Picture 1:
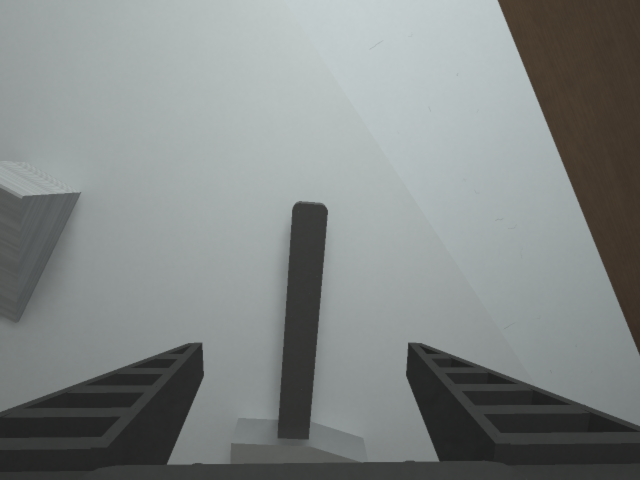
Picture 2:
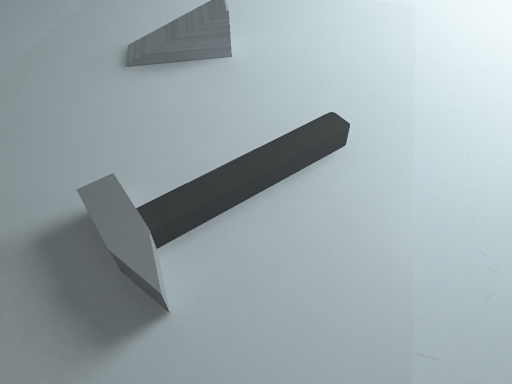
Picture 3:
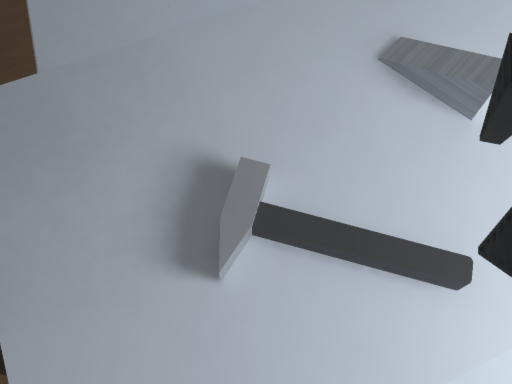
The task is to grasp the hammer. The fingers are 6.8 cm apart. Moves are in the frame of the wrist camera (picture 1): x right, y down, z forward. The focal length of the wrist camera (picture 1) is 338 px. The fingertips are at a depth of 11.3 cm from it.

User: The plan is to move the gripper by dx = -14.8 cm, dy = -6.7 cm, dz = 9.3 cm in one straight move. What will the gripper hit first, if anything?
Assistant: The wedge
